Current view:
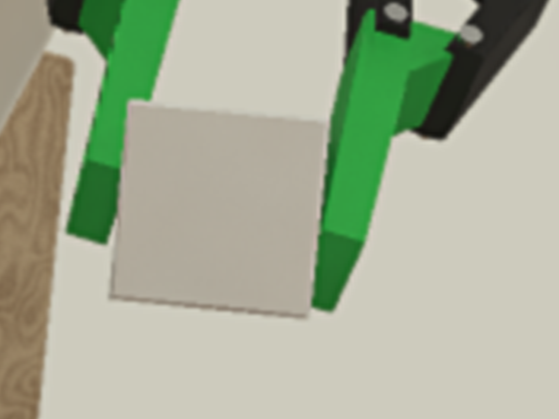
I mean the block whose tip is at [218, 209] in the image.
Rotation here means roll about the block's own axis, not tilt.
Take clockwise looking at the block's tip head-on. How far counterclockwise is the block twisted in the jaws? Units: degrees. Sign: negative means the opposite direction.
11
